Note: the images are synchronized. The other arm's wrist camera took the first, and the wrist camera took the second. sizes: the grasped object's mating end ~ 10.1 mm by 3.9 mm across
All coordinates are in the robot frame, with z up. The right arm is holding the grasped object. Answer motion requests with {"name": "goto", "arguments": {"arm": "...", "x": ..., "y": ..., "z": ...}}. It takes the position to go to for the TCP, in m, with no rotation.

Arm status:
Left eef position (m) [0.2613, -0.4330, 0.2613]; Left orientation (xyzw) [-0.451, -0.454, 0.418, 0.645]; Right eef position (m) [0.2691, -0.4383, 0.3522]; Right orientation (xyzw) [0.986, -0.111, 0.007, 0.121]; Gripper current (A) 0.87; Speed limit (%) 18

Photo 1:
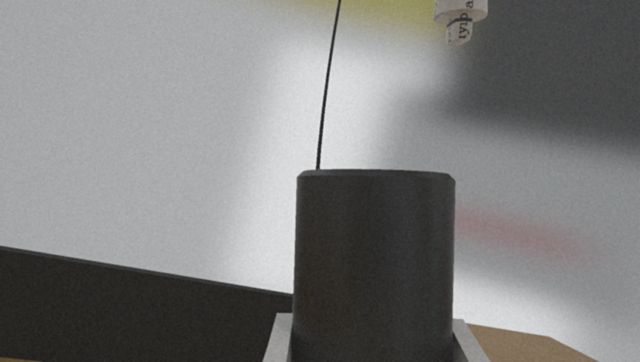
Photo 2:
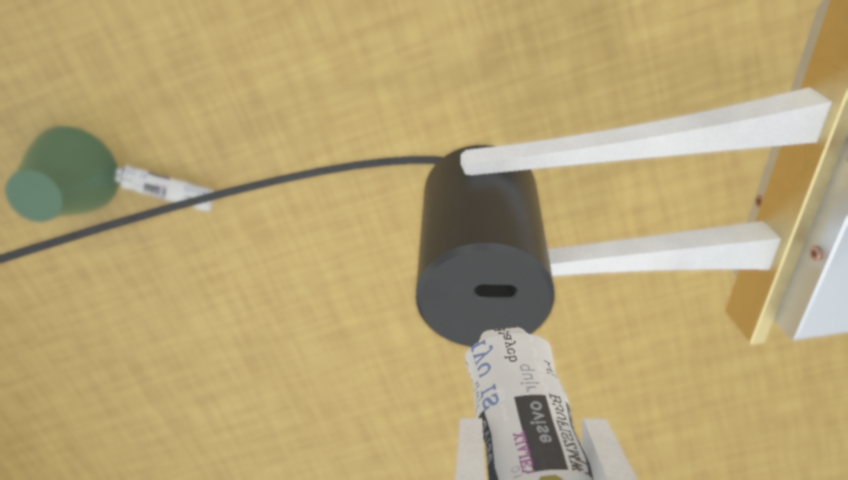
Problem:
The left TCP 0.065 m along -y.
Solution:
{"name": "goto", "arguments": {"arm": "left", "x": 0.2613, "y": -0.4980, "z": 0.2613}}
